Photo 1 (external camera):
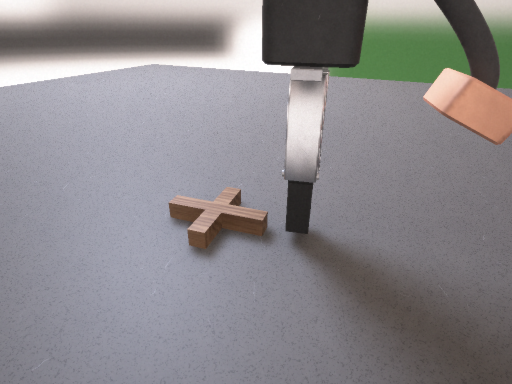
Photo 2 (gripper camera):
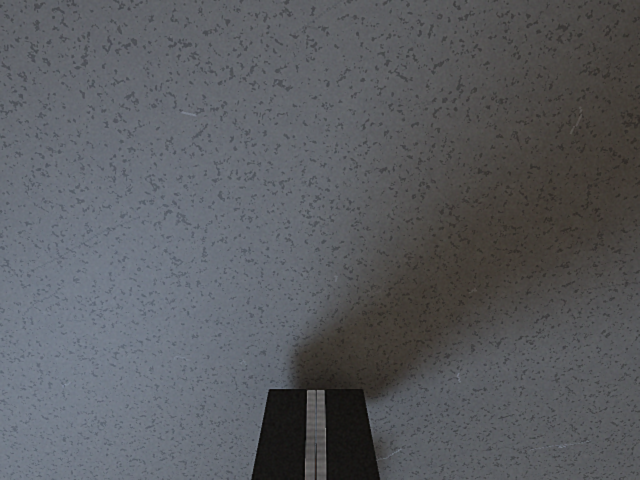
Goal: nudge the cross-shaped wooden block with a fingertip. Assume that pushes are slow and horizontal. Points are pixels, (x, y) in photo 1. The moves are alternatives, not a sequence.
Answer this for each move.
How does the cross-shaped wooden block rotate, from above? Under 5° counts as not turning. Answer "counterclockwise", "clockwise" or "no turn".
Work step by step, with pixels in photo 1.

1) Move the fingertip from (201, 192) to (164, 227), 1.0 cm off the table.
Center of mass: (217, 214)
Looking along the push, its line passes 3.0 cm right of the center of mass.
Pushing on the right turns it counterclockwise.
Answer: counterclockwise

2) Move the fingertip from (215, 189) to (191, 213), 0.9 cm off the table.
Center of mass: (217, 214)
Looking along the push, its line passes 2.1 cm right of the center of mass.
Pushing on the right turns it counterclockwise.
Answer: counterclockwise

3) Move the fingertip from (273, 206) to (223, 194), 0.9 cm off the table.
Center of mass: (217, 214)
Looking along the push, its line passes 3.1 cm right of the center of mass.
Pushing on the right turns it counterclockwise.
Answer: counterclockwise
